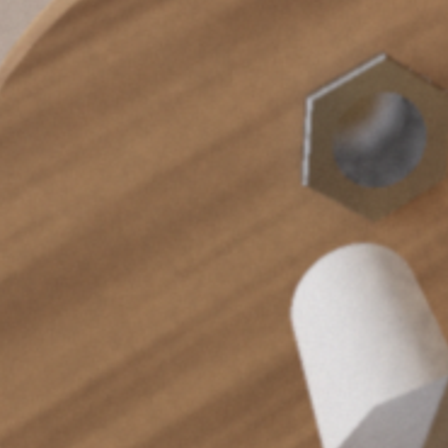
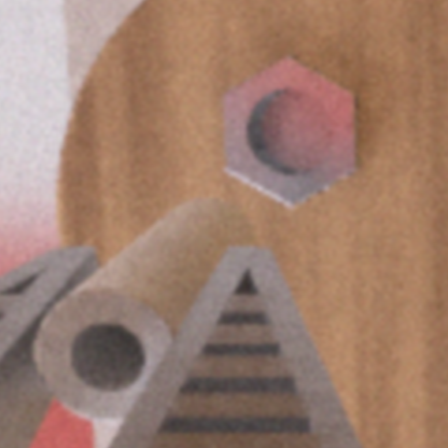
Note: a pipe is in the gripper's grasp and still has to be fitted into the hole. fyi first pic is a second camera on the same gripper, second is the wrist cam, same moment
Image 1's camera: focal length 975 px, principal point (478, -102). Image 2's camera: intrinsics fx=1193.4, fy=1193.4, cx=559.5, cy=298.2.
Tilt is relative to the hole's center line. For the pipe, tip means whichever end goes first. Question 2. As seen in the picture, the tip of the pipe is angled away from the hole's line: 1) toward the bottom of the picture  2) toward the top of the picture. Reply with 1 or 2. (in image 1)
2
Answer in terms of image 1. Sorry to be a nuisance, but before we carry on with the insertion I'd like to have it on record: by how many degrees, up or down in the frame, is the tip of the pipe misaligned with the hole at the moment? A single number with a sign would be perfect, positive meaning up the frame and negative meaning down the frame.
+6°
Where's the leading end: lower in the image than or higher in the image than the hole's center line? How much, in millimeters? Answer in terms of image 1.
Lower, 3.1 mm
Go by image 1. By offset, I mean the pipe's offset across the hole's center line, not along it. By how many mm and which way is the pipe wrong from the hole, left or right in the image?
13.4 mm left
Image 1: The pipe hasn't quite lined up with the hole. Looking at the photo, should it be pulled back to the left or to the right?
It should be pulled back to the right.
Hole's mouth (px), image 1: (380, 140)
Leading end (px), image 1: (355, 303)
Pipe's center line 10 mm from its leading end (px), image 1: (376, 360)
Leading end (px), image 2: (209, 245)
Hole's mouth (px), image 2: (289, 132)
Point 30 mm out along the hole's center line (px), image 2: (248, 141)
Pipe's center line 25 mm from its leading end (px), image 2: (170, 288)
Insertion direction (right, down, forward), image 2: [-0.03, -0.18, 0.98]
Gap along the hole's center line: 42.7 mm
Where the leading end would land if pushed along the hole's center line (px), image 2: (274, 211)
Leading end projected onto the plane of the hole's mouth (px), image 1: (291, 171)
